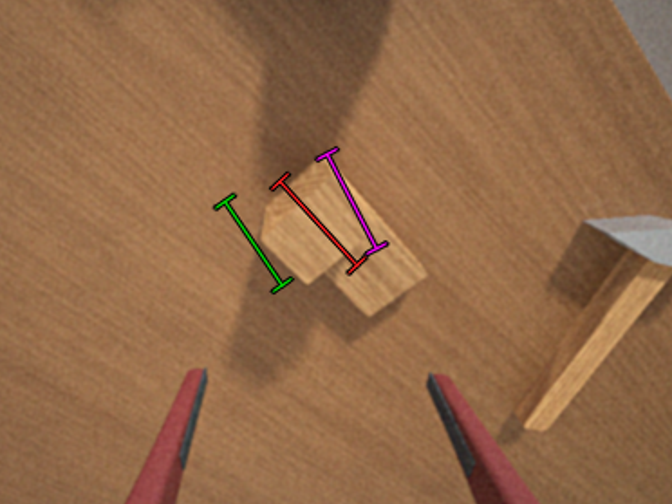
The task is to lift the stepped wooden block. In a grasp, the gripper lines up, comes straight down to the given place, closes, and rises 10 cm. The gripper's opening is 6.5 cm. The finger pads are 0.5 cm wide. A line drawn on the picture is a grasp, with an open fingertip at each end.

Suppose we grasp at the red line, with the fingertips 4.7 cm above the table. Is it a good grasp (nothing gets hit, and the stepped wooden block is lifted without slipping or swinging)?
Yes
